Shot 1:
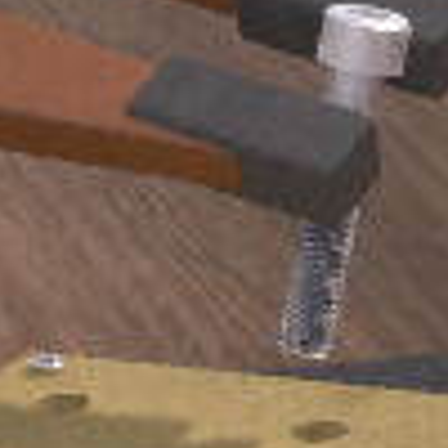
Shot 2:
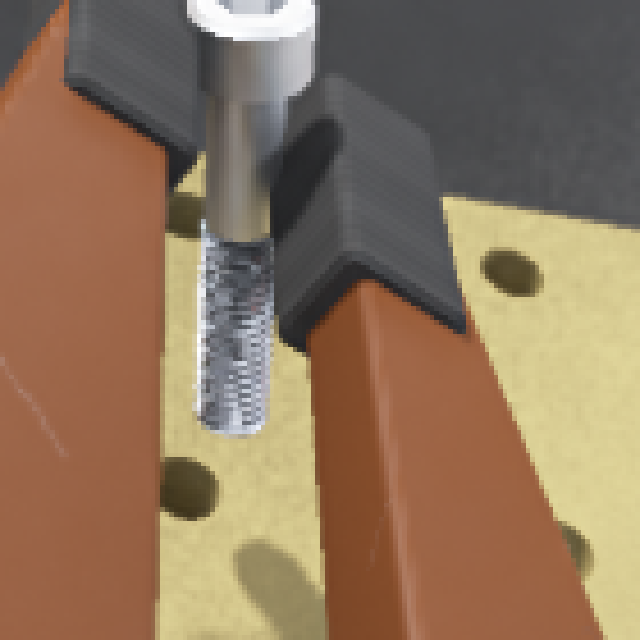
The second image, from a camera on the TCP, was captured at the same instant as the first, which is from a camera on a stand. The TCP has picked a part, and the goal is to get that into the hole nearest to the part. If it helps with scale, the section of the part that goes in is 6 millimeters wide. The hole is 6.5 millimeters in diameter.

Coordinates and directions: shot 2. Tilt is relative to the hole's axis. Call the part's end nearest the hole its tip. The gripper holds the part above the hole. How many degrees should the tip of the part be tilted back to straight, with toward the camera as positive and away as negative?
-7°
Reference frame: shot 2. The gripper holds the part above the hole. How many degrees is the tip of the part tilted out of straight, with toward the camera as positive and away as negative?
+7°
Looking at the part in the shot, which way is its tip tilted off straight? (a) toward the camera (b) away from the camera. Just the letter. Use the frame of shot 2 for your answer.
a
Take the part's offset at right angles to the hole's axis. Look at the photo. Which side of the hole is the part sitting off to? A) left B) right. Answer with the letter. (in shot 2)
B
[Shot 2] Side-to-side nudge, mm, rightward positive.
-1.5 mm
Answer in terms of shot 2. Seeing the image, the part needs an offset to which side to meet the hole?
The left
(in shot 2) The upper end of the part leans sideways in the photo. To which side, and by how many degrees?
Left, 14°
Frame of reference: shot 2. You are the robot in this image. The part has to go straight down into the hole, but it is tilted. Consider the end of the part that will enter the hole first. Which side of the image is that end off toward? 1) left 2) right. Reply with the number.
2
